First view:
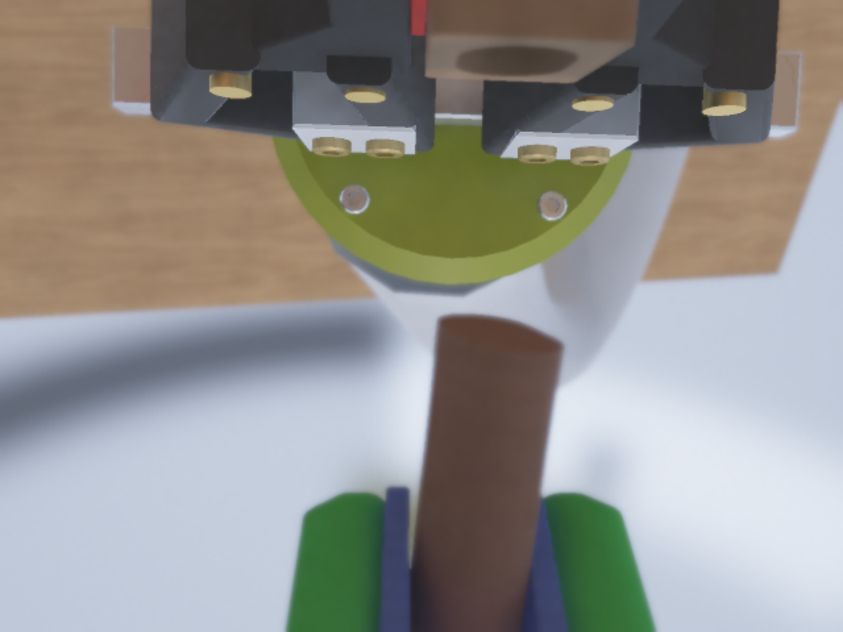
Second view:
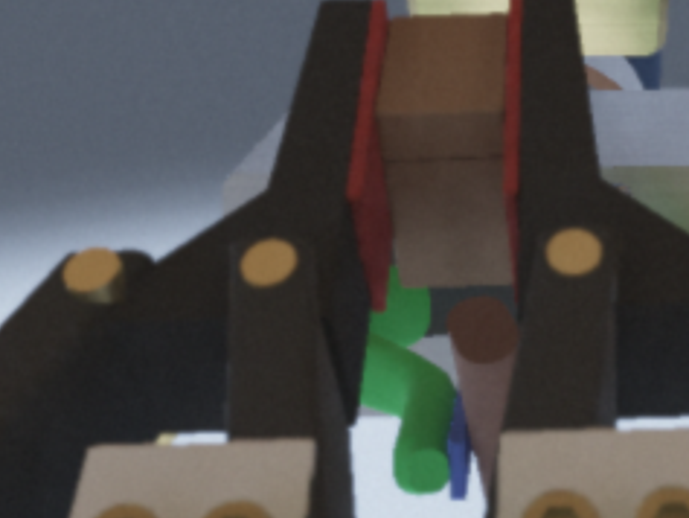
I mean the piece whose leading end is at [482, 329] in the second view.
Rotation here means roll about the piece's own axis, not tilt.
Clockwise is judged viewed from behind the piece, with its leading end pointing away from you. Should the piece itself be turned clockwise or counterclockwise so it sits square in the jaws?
Counterclockwise
